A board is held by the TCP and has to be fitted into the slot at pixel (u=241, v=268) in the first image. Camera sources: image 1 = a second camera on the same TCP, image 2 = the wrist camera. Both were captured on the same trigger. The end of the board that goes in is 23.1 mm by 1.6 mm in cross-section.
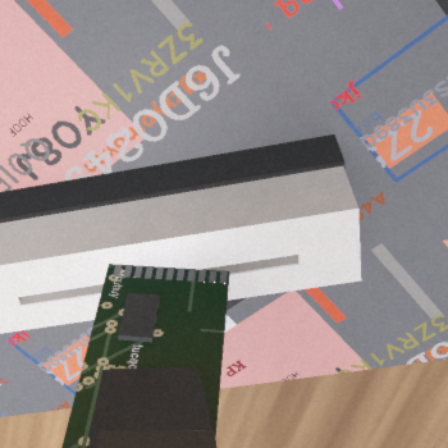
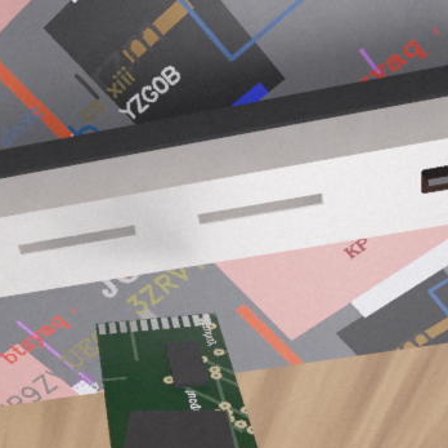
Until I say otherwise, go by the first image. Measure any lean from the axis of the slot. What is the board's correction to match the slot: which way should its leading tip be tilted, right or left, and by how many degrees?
Left, 8 degrees

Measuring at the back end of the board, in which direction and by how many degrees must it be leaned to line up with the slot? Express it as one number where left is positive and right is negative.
-8°

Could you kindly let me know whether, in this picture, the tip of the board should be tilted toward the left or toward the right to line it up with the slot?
The tip should be tilted toward the left.

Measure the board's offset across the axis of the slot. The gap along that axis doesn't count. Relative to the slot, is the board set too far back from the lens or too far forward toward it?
Too far forward toward the lens, 11 mm.

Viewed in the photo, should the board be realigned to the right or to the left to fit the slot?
Right

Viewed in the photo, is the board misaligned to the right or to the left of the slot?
Left

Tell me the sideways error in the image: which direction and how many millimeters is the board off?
Left, 14 mm

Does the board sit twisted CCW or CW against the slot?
It sits twisted 10° CW.

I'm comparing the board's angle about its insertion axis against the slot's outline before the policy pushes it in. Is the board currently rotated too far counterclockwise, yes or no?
No.
